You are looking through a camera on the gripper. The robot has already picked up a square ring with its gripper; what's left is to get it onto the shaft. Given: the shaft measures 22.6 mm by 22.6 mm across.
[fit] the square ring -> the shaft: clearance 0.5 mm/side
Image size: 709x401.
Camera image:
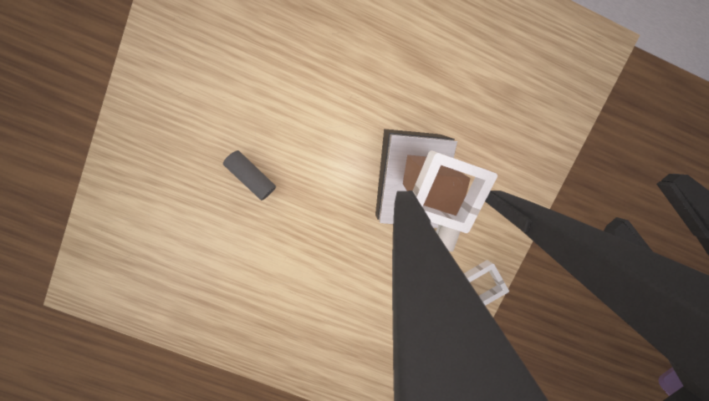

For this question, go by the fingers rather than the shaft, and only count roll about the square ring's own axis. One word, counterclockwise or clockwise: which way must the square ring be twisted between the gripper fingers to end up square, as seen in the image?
counterclockwise

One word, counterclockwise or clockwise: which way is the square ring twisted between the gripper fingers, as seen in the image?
clockwise

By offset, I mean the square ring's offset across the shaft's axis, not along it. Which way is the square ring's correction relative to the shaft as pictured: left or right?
Right

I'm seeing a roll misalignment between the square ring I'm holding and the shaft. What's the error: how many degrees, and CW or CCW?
13° CW

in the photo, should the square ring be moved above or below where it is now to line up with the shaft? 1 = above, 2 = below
2

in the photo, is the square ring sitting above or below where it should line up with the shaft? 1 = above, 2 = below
1
